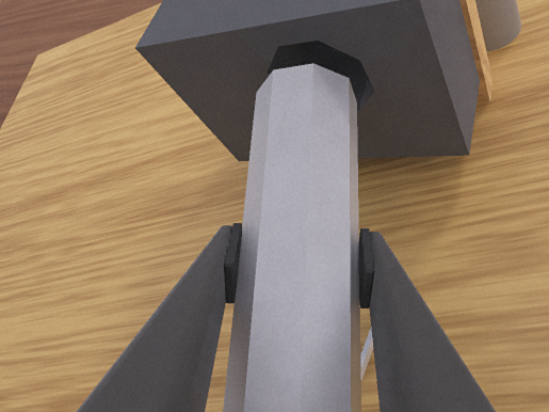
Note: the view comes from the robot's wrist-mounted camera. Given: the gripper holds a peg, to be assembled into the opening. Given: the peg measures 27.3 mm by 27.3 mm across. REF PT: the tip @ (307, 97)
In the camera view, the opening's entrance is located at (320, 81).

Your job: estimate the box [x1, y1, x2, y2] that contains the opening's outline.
[268, 41, 372, 115]
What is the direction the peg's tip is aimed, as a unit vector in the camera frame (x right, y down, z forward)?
[0.03, -0.88, 0.48]
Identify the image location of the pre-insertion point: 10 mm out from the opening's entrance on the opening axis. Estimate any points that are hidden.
(311, 106)
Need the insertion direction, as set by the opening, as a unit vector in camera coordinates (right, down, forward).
[0.26, -0.84, 0.47]
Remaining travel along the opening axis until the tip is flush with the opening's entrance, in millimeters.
9.3 mm
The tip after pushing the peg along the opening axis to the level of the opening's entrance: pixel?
(315, 74)
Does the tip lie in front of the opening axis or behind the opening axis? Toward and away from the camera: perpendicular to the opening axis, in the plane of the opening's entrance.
In front
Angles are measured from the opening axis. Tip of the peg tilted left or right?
Left
